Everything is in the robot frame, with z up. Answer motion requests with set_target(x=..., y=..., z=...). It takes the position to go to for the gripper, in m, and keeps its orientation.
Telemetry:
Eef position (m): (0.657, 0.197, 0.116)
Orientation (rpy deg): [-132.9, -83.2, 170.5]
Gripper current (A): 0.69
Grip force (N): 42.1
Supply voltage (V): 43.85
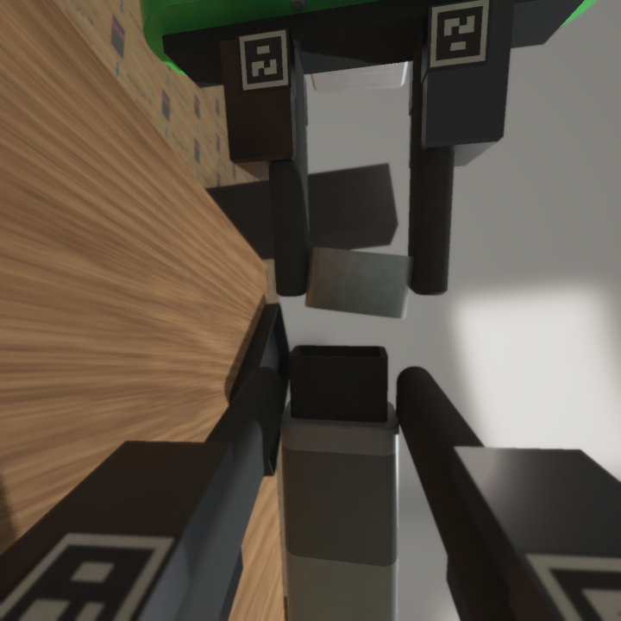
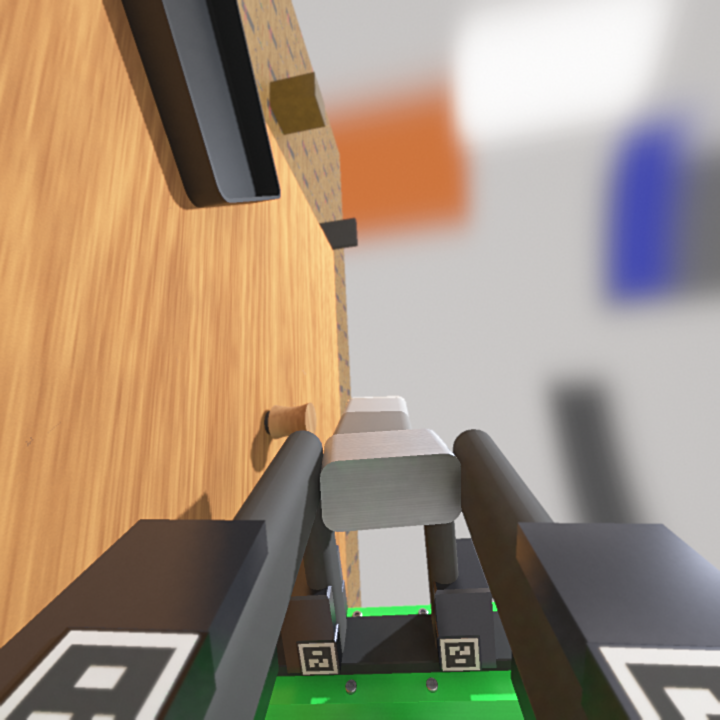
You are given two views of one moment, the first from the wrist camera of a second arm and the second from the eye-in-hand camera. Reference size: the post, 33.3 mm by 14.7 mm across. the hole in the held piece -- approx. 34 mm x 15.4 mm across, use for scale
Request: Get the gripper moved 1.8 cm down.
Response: set_target(x=0.657, y=0.197, z=0.098)
